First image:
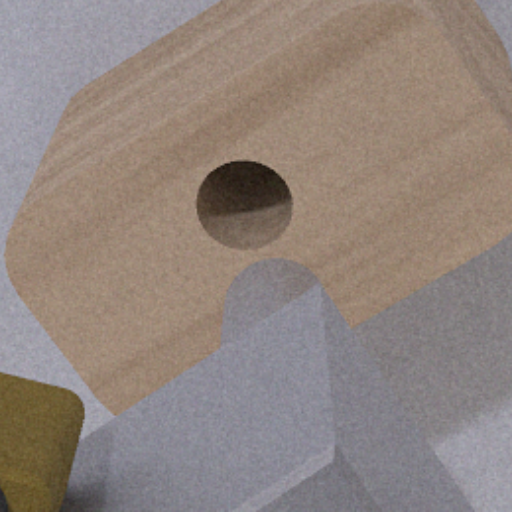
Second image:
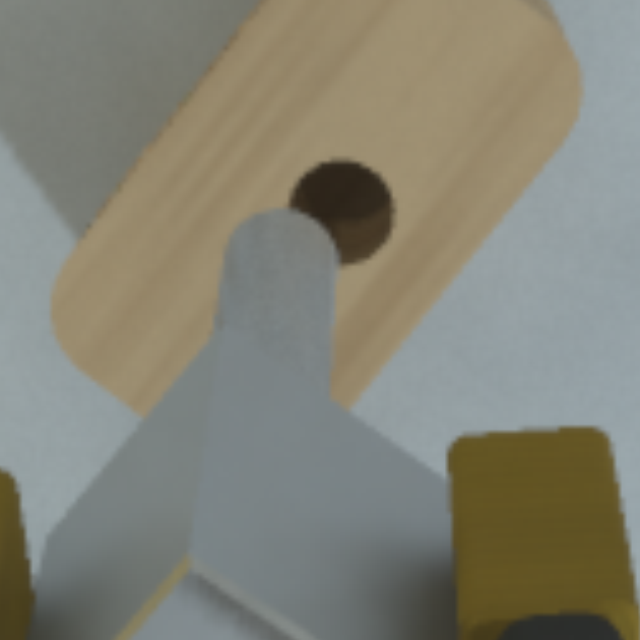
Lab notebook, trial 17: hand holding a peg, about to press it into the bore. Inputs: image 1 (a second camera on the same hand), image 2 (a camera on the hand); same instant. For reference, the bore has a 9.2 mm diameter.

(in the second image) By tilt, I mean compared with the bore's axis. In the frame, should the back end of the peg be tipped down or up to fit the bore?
up
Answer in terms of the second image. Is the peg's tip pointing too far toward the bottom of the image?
No
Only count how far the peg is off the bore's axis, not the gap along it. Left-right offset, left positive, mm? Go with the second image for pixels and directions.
4 mm
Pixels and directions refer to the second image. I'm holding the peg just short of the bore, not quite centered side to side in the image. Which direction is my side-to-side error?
Leftward.
